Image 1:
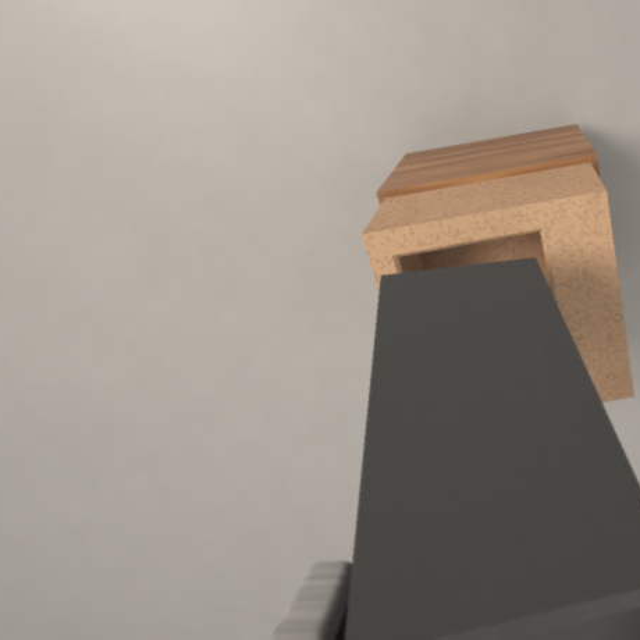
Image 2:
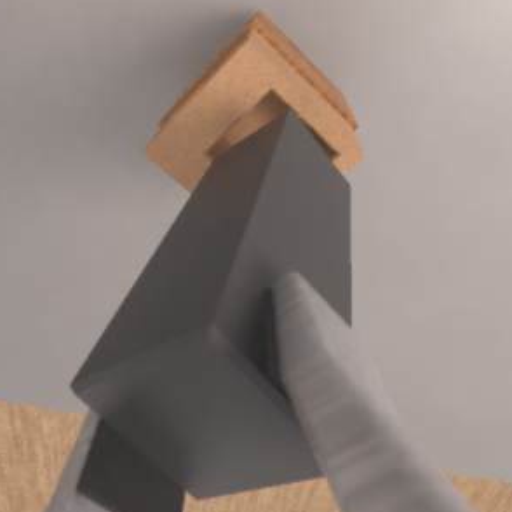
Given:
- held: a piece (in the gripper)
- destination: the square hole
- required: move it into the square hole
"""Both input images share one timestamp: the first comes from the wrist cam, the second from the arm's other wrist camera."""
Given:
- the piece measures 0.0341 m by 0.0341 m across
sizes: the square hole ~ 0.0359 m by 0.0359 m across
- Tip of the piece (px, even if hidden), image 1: [466, 328]
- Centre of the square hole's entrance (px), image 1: [484, 309]
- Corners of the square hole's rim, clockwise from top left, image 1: [397, 258], [540, 232], [563, 354], [432, 379]
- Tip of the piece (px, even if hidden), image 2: [281, 169]
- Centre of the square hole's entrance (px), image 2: [271, 154]
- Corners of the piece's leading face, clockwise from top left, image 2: [219, 157], [290, 110], [345, 182], [273, 220]
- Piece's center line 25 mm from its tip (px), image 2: [268, 211]
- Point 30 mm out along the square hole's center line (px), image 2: [268, 194]
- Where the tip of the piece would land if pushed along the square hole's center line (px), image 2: [281, 153]
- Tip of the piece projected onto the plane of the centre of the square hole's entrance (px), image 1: [470, 302]

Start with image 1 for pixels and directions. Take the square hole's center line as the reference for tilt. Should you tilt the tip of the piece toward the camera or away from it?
away

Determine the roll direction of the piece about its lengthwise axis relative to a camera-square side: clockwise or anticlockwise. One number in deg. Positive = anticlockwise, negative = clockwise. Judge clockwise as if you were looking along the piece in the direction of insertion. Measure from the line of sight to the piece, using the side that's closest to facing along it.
-3

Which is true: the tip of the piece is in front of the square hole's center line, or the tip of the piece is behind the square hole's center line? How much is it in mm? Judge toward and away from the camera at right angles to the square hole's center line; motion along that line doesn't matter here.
1.4 mm in front

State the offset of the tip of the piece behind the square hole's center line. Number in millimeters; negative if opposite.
-1.4

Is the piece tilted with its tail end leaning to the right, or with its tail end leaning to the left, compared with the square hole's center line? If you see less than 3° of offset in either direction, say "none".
Right

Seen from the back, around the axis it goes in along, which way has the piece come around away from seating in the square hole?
Clockwise

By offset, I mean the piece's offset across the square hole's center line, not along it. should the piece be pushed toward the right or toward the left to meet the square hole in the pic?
toward the right
